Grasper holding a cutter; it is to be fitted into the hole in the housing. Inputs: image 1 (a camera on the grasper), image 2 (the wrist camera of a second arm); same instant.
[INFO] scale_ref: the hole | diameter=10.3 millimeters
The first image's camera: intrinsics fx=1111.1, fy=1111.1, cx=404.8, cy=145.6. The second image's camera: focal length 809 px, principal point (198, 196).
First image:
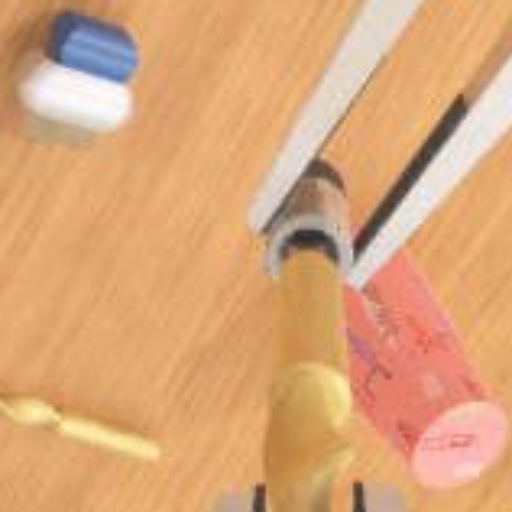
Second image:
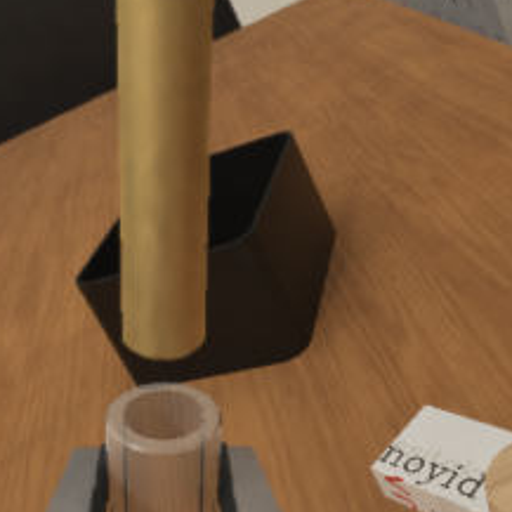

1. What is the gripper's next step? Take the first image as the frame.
It's lined up and straight, so slide it straight in.
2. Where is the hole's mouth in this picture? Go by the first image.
(308, 258)
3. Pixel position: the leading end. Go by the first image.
(308, 280)
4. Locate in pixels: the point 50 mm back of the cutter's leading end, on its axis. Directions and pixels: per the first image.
(308, 435)
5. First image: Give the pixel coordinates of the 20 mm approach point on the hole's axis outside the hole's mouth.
(308, 302)
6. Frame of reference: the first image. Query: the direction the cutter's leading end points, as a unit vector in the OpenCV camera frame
[-0.08, -0.22, 0.97]
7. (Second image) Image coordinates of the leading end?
(163, 342)
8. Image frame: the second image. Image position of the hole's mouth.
(164, 414)
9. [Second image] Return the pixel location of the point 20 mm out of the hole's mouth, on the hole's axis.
(164, 270)
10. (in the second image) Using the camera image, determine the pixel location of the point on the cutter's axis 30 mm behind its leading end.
(164, 100)
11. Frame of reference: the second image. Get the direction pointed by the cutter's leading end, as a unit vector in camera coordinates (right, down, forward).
[-0.02, 0.93, 0.36]
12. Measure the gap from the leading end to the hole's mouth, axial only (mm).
10.3 mm
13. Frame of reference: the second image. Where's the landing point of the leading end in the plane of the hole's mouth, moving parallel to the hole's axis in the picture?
(163, 413)
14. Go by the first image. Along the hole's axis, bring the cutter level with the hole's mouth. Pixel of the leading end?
(308, 258)
